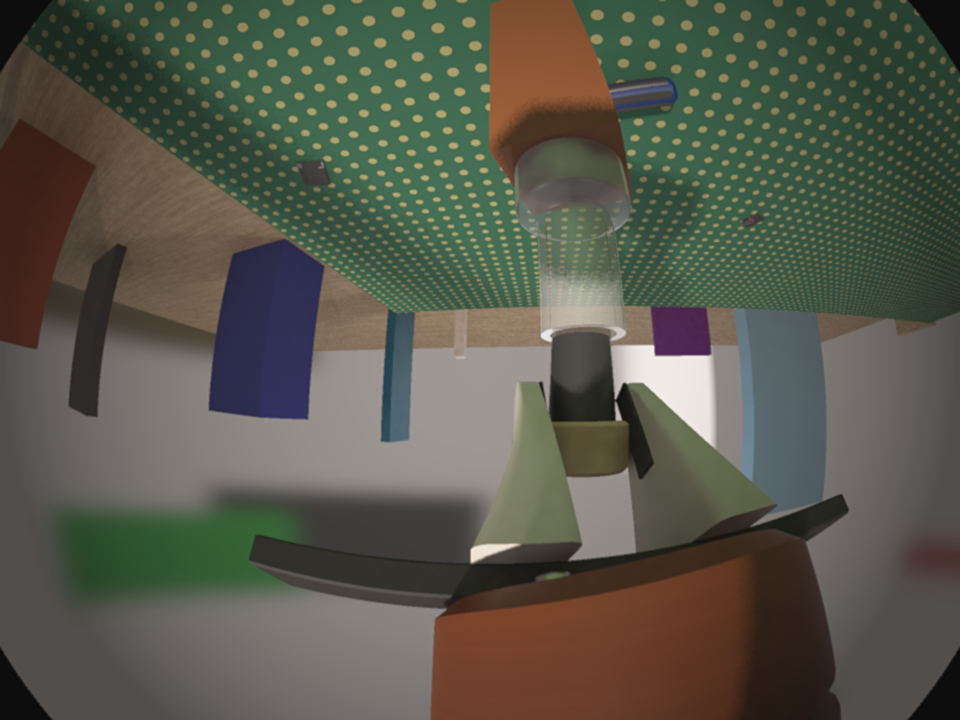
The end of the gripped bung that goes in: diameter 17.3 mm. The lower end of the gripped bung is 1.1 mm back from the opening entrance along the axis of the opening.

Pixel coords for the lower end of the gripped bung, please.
[580, 338]
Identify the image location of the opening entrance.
[583, 335]
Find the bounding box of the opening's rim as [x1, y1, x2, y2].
[550, 326, 616, 342]
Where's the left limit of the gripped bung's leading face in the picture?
[551, 340]
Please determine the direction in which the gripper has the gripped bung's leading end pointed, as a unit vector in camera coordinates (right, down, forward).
[0.02, -0.99, 0.16]
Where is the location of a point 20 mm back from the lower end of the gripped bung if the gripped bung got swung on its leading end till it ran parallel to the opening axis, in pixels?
[582, 415]
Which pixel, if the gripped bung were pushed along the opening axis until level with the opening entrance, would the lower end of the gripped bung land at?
[580, 334]
